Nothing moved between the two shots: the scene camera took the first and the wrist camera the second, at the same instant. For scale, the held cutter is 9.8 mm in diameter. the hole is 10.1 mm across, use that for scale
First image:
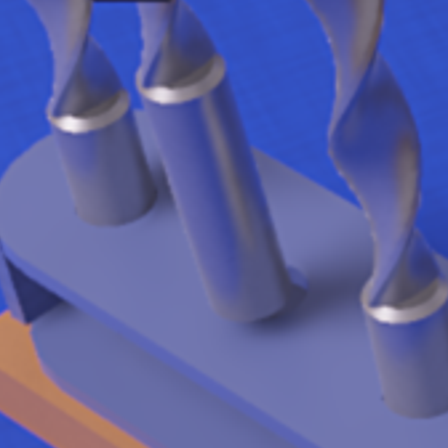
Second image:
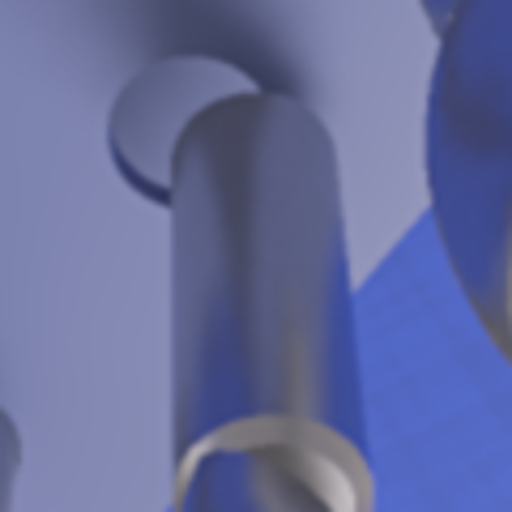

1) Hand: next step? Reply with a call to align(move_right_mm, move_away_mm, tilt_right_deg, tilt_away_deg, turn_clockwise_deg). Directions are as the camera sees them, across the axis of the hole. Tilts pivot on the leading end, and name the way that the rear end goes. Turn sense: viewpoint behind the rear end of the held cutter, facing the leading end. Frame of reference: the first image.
align(1.7, 3.3, 2, 2, 0)

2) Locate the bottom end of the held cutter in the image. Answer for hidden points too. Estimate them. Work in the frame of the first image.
[252, 298]

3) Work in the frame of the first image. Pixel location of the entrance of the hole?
[266, 291]

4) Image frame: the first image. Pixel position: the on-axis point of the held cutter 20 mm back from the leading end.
[212, 173]

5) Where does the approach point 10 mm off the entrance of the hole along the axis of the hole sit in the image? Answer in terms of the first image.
[250, 228]

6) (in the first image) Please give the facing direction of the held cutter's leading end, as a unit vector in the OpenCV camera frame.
[0.06, 0.66, 0.75]

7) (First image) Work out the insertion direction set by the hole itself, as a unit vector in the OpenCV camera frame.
[0.03, 0.68, 0.73]

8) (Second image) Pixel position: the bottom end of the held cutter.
[253, 159]

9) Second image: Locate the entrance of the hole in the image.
[191, 135]

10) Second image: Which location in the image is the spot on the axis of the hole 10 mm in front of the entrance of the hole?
[185, 213]

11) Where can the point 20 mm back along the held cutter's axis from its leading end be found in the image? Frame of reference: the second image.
[264, 338]

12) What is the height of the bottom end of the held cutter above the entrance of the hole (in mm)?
2

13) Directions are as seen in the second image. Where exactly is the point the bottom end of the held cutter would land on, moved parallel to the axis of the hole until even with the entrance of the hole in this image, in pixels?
[254, 142]

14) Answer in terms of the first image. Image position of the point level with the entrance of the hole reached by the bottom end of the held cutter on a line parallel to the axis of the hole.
[256, 312]

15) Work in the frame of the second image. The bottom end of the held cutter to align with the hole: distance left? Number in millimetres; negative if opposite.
4

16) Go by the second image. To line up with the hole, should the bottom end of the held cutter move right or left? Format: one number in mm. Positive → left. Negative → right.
4
